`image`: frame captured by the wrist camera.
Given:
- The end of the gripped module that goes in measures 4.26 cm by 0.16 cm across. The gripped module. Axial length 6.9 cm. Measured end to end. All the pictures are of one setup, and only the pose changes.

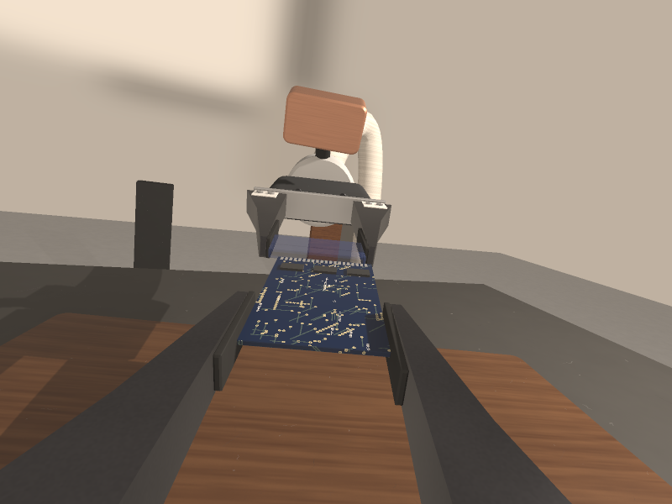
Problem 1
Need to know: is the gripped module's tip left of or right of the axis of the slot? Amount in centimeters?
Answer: right, 0.35 cm
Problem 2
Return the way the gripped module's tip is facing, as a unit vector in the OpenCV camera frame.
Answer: [0.01, -0.32, 0.95]

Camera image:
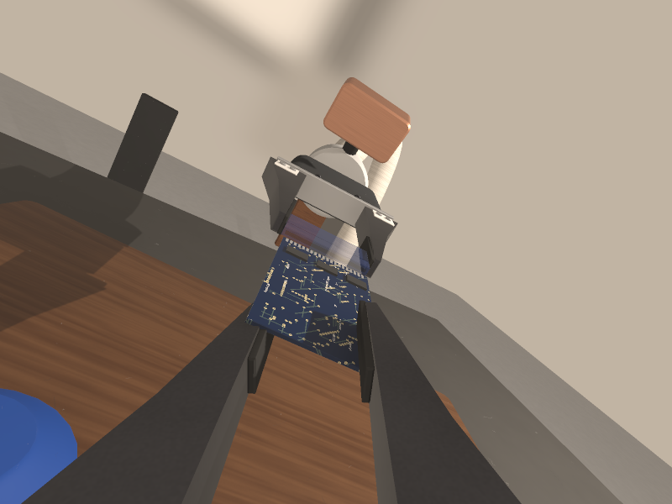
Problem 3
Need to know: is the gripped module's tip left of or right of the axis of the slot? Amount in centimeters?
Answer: 0.00 cm
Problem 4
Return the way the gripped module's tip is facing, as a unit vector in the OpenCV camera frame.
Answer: [0.01, -0.36, 0.93]

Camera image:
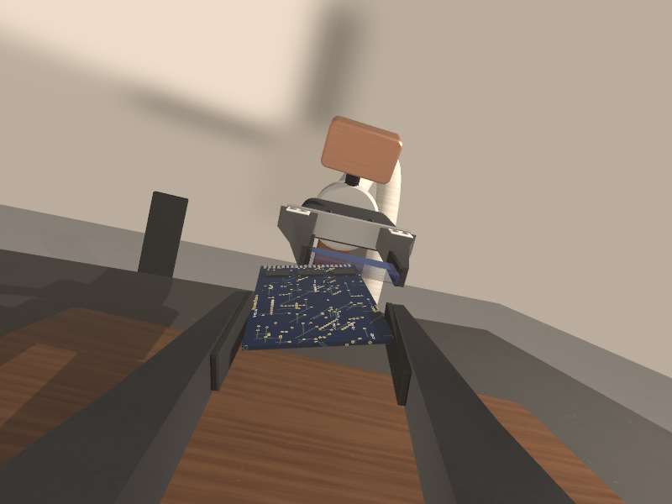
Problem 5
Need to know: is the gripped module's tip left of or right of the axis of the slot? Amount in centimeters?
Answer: left, 2.19 cm
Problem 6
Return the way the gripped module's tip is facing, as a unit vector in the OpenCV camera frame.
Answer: [-0.12, -0.27, 0.95]

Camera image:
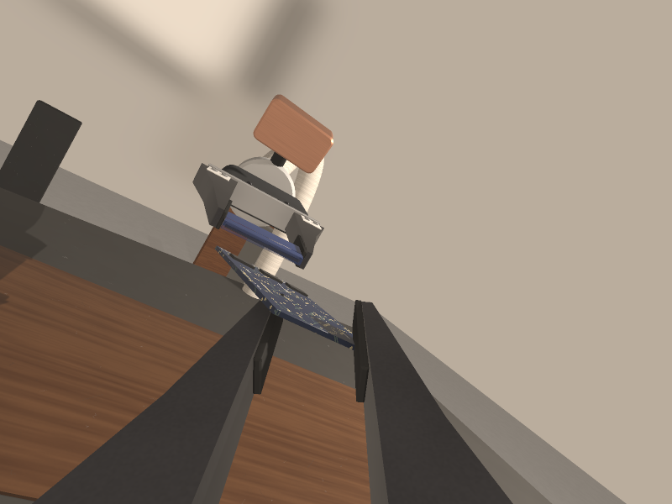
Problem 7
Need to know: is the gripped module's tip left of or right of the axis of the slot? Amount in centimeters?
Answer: left, 0.27 cm
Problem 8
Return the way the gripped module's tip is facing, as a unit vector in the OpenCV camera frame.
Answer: [-0.49, -0.24, 0.84]

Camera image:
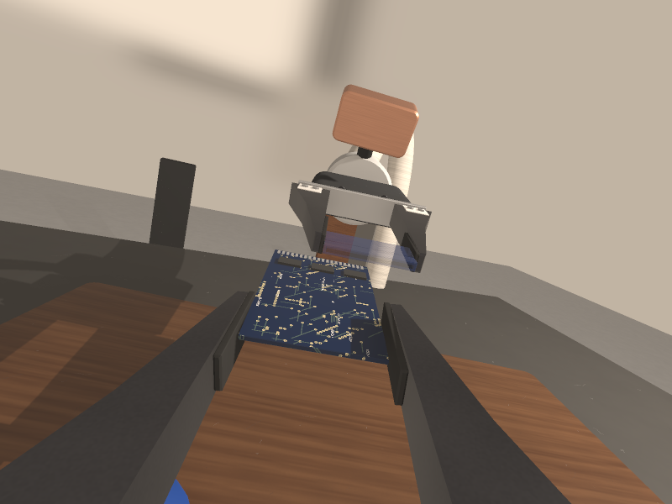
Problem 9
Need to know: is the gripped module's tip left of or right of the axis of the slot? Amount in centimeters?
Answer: left, 2.28 cm
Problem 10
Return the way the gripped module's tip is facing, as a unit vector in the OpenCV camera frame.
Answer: [-0.01, -0.34, 0.94]

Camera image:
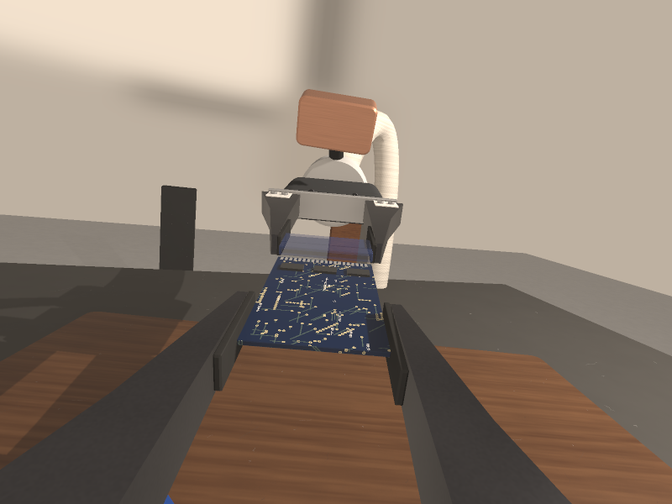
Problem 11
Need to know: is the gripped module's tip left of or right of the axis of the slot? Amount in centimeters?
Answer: 0.00 cm
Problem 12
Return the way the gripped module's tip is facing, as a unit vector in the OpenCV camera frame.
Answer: [0.01, -0.32, 0.95]
